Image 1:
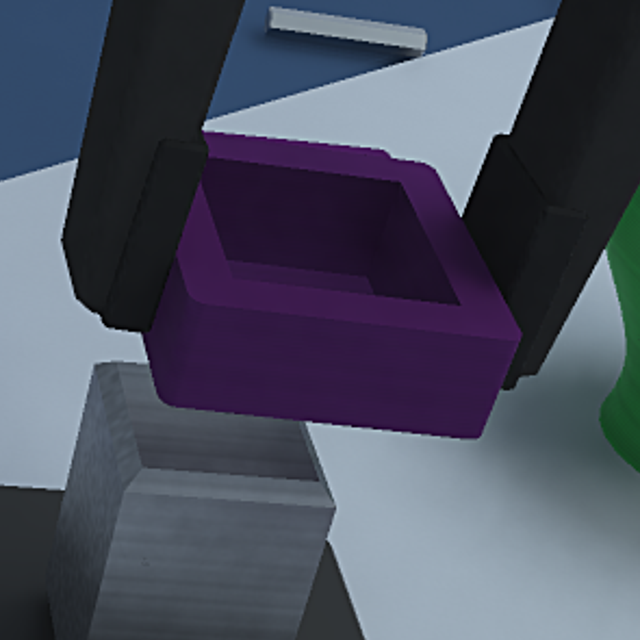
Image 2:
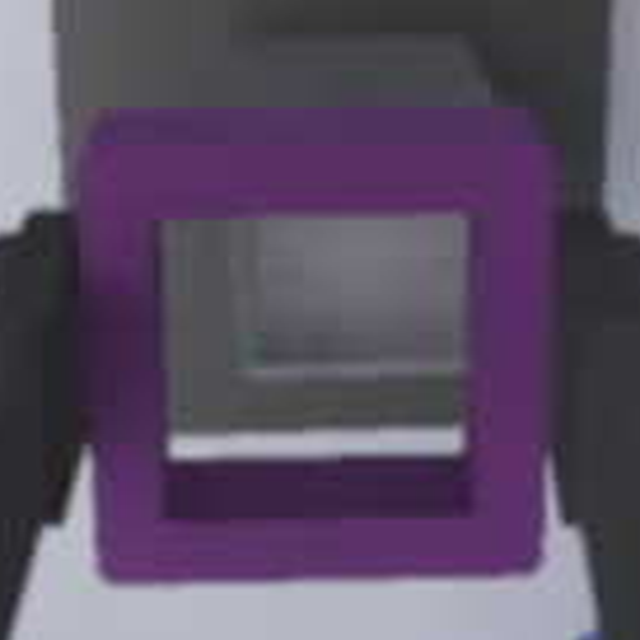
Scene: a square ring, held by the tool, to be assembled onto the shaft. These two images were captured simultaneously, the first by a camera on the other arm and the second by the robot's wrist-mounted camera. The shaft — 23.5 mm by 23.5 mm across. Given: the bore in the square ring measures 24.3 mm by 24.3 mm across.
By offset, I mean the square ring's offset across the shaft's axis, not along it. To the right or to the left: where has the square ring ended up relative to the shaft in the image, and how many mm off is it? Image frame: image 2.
To the left, 5.5 mm
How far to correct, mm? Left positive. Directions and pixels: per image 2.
-5.5 mm
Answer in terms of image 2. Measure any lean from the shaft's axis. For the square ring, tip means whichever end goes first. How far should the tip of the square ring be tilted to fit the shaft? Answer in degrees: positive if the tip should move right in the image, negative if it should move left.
-2°
